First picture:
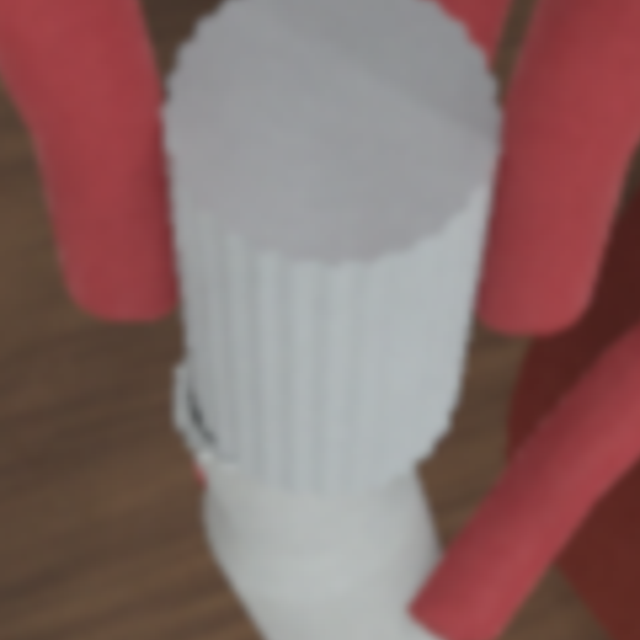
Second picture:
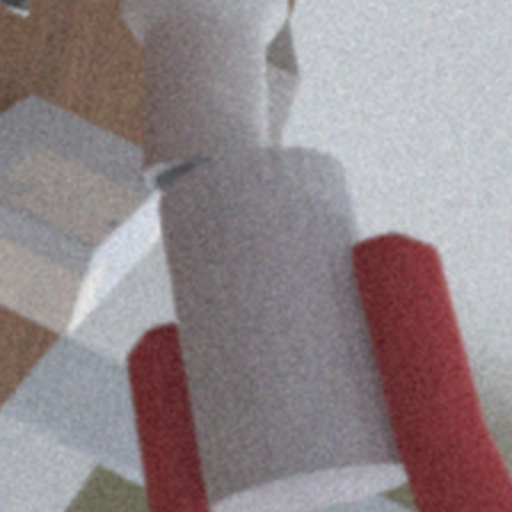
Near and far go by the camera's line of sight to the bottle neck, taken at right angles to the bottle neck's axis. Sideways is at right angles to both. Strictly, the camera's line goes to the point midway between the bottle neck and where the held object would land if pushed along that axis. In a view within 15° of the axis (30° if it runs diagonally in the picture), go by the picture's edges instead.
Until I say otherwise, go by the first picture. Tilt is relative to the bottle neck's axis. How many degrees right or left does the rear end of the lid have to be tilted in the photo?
10° left.

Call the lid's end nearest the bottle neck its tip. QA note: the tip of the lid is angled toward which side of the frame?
Left

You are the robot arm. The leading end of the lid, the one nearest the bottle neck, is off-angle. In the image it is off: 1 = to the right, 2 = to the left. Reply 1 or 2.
2

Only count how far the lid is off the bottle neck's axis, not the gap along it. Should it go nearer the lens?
No

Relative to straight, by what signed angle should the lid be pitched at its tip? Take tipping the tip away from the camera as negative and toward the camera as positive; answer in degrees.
+5°

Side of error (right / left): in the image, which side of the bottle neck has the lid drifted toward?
Right

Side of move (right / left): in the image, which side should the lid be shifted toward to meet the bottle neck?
Left

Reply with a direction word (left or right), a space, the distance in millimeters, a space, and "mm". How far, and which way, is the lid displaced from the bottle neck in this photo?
right 4.7 mm
